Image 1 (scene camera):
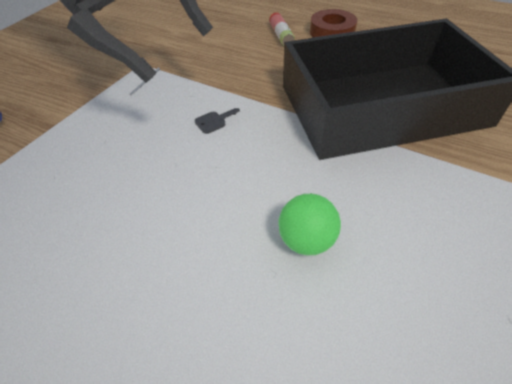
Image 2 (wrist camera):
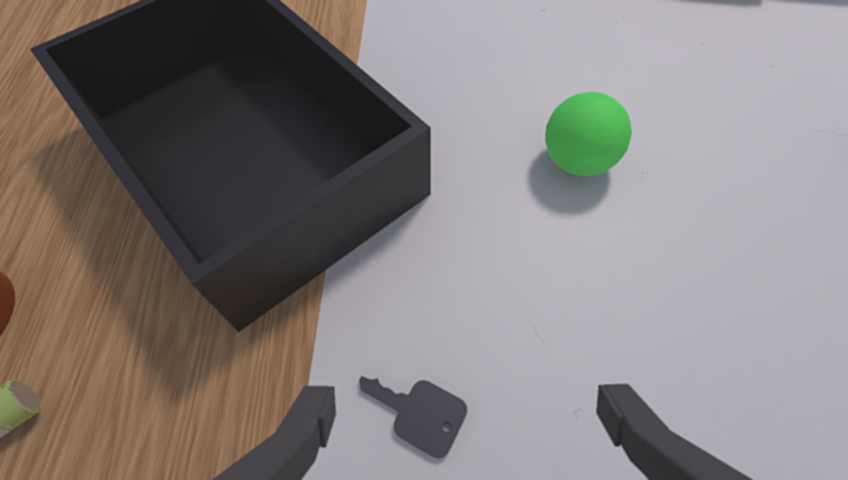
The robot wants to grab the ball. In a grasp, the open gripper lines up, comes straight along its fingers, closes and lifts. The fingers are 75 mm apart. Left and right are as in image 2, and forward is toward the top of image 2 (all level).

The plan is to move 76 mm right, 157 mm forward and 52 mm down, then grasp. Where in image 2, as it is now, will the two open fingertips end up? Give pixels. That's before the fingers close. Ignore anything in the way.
[519, 121] and [659, 120]

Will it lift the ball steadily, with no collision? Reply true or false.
true
